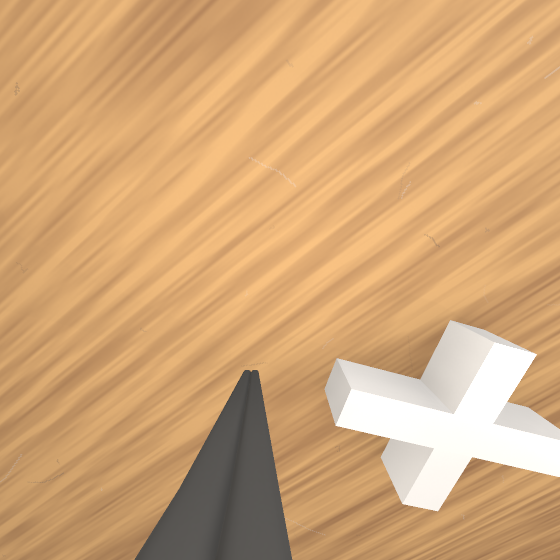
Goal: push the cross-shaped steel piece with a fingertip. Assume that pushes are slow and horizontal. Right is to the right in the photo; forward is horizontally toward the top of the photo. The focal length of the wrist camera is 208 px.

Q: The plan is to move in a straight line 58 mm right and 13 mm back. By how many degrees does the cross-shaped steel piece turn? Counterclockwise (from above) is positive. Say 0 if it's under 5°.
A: 0

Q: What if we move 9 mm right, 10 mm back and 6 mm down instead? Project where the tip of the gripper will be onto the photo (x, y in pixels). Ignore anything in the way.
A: [273, 392]

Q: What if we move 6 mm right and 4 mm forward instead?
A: [267, 373]
